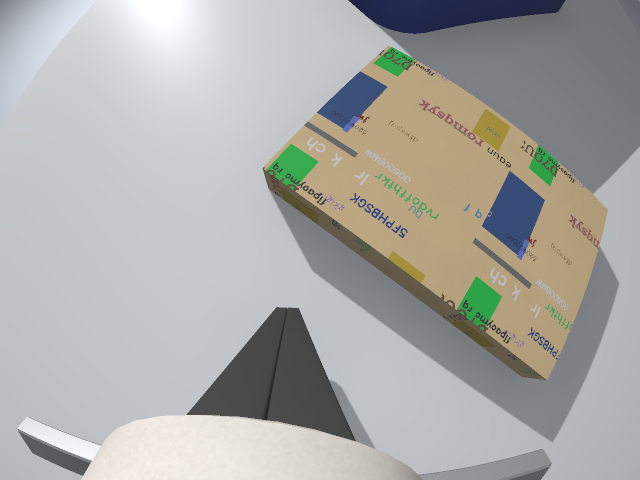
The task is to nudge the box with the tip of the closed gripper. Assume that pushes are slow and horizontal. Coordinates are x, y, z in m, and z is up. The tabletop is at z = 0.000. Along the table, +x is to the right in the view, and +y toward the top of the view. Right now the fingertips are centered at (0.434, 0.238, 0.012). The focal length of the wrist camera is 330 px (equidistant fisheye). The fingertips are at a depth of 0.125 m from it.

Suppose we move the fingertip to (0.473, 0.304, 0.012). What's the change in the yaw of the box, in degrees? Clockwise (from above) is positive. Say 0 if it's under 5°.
19
